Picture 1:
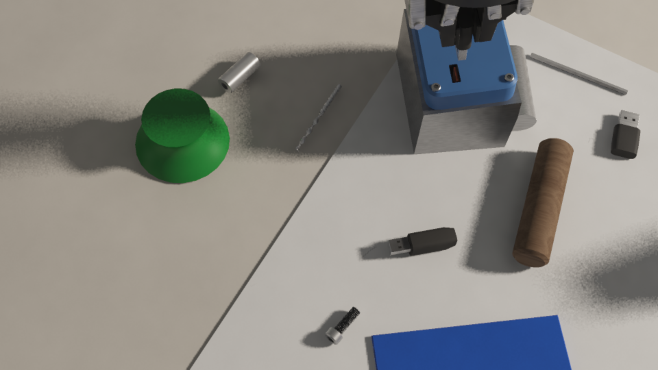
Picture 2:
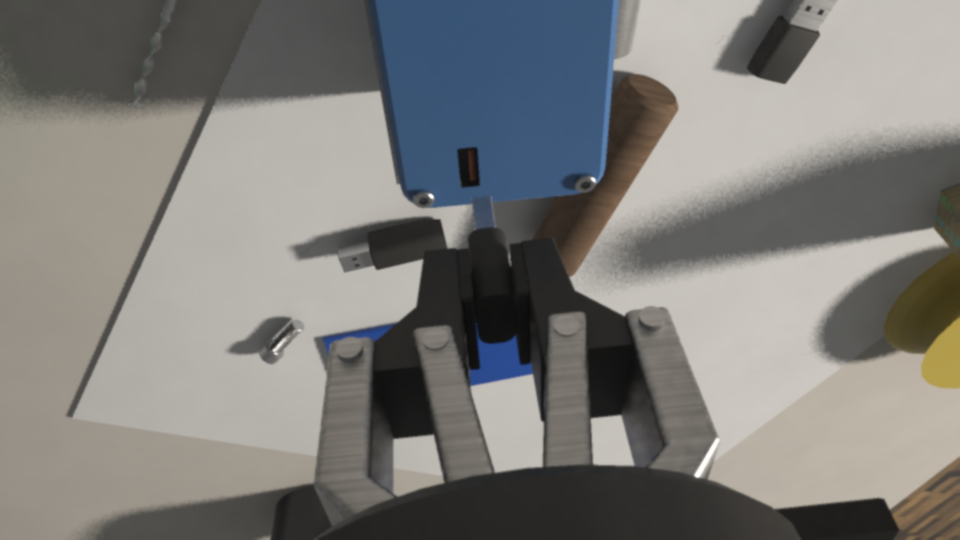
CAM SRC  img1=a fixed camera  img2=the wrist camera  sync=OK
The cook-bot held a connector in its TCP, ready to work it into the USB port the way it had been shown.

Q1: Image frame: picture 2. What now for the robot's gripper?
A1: Move the connector 1.9 mm left and 1.2 mm to the far side. Then guide it straight in.
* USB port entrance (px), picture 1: (454, 73)
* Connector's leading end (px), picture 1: (460, 51)
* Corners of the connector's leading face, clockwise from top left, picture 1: (454, 43), (462, 42), (466, 59), (458, 60)
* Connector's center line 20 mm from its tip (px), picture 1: (462, 29)
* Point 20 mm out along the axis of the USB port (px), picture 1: (457, 53)
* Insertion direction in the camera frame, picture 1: [0.08, 0.44, 0.90]
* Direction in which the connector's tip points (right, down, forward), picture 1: [0.08, 0.44, 0.90]
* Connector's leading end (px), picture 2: (482, 215)
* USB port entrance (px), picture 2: (468, 167)
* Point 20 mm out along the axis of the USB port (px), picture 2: (475, 222)
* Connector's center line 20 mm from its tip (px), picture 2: (490, 279)
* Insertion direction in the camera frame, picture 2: [-0.08, -0.72, 0.69]
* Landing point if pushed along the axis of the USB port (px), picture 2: (476, 163)
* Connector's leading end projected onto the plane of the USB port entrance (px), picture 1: (457, 71)
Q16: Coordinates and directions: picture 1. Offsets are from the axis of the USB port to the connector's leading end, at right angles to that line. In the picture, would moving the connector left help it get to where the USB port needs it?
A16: Yes
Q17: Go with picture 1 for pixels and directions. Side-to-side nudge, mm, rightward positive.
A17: -1.5 mm
